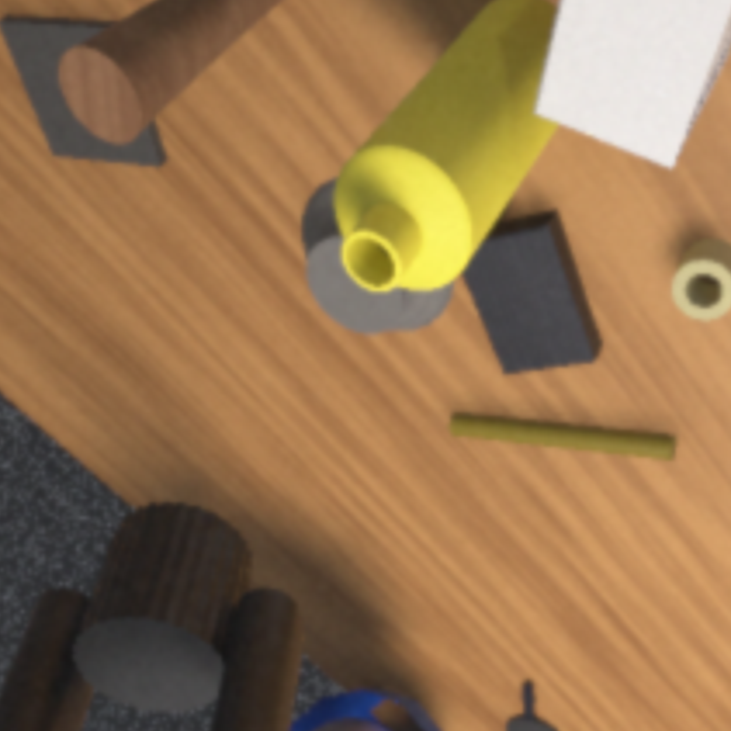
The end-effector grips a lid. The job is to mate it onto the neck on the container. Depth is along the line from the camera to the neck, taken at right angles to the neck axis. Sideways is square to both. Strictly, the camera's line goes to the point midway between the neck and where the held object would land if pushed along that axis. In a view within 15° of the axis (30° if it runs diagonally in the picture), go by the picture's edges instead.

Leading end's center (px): (184, 553)
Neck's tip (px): (370, 262)
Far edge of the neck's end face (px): (356, 282)
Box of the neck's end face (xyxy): [340, 231, 400, 292]
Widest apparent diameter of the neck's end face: 69 px
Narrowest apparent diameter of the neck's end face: 50 px
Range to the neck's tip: 18.4 cm
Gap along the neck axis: 71 mm
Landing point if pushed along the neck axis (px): (397, 266)
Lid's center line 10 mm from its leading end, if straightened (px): (143, 608)

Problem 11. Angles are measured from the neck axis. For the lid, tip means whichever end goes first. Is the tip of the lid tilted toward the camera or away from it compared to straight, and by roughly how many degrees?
Away from the camera, 15°

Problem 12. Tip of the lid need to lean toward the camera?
Yes

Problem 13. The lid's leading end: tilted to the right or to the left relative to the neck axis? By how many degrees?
14° left

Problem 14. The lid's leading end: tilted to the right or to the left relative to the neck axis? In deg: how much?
14° left

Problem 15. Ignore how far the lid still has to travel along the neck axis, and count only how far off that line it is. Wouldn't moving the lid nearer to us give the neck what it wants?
No
